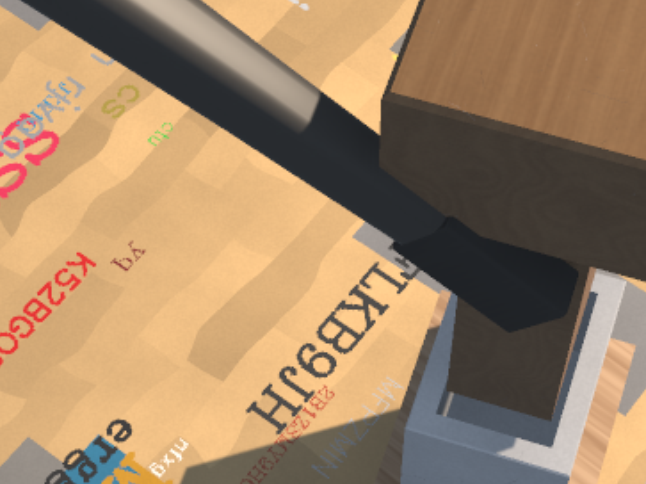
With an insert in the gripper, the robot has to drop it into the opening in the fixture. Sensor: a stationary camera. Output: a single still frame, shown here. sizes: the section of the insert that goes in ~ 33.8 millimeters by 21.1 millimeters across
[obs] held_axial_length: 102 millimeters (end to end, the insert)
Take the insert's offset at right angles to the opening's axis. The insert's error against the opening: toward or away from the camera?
Away

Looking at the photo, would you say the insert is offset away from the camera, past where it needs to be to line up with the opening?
Yes
